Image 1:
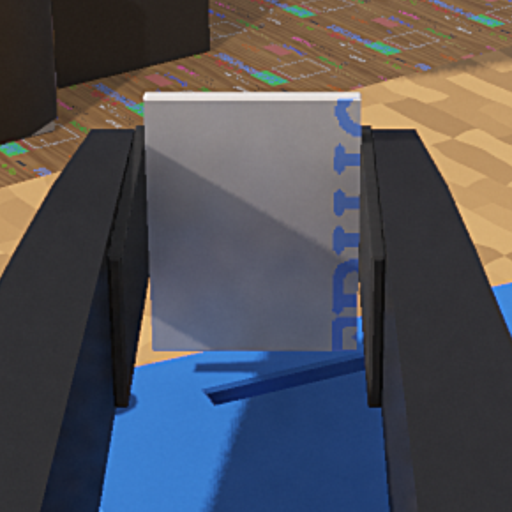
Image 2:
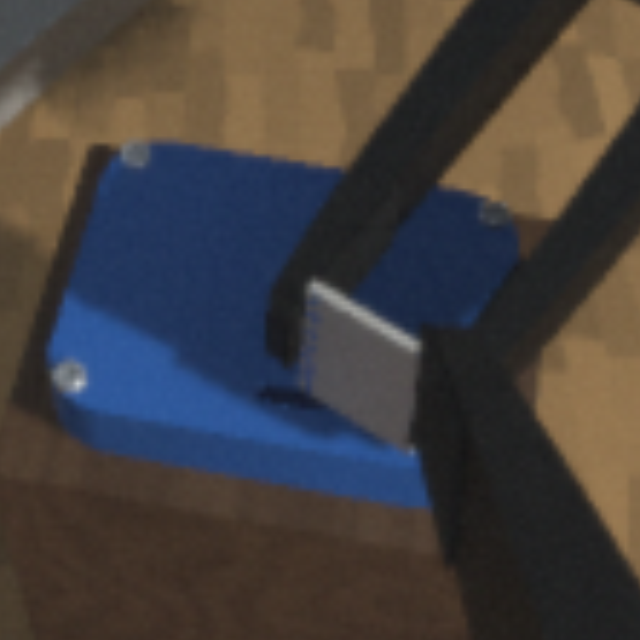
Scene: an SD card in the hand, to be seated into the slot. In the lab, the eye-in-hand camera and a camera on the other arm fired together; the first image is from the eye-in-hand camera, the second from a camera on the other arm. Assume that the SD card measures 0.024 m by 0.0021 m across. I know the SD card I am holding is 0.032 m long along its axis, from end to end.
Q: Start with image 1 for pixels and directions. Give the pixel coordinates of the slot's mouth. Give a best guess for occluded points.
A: (309, 373)
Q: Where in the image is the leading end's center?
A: (254, 347)
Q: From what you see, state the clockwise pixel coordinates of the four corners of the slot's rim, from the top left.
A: (206, 390), (396, 345), (408, 357), (216, 403)
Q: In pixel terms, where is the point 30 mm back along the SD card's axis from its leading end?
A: (252, 112)
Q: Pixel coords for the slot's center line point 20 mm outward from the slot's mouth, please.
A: (310, 221)
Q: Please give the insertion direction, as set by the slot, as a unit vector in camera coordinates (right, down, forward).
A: [0.00, 0.92, 0.40]
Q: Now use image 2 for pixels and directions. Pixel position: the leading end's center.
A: (355, 417)
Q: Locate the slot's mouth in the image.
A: (327, 403)
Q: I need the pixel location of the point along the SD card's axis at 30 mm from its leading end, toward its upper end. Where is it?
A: (371, 326)
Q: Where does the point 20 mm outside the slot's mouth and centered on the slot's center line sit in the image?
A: (335, 345)
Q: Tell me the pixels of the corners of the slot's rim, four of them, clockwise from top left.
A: (261, 384), (396, 408), (394, 422), (258, 398)
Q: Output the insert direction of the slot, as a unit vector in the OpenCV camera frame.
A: [-0.01, 0.52, 0.85]
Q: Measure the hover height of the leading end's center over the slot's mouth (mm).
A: 3.0 mm
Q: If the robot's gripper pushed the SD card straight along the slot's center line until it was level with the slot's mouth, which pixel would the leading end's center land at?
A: (354, 425)
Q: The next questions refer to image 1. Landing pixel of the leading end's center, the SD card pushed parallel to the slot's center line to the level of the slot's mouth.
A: (254, 369)
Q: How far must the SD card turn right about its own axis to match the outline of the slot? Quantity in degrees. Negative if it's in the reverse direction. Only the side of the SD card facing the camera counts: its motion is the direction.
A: 25
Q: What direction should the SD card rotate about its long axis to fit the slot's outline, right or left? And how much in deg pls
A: Right, 25°
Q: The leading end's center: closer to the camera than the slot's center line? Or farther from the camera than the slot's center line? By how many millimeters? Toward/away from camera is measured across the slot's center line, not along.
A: Farther, 0.9 mm
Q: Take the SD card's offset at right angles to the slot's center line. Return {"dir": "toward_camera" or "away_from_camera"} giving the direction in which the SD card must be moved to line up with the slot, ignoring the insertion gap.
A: {"dir": "toward_camera"}
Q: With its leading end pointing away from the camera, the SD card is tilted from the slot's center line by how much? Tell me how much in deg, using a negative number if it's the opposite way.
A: 0
